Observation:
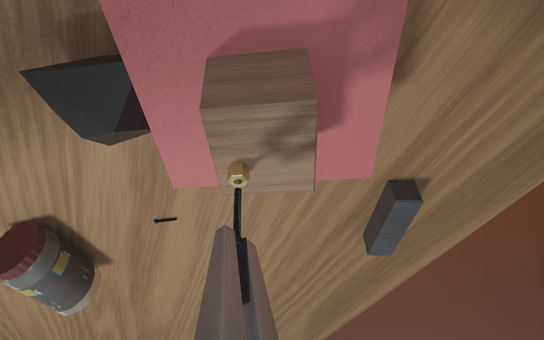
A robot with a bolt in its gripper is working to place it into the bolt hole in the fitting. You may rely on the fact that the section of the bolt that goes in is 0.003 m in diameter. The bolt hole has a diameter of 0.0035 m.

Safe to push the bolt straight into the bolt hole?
Yes. It's lined up and straight, so push it straight in.

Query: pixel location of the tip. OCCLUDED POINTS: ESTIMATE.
(237, 189)

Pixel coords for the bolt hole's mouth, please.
(238, 181)

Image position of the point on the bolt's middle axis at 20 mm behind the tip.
(236, 234)

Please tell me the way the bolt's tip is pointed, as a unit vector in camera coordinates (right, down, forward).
[0.04, -0.70, 0.71]

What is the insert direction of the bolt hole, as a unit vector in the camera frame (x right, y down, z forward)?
[0.04, -0.70, 0.72]

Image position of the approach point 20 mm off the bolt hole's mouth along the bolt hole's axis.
(237, 225)

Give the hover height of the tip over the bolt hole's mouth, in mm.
3.9 mm

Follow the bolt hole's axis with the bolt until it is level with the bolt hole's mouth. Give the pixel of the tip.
(238, 181)

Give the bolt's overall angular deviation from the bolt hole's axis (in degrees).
0 degrees
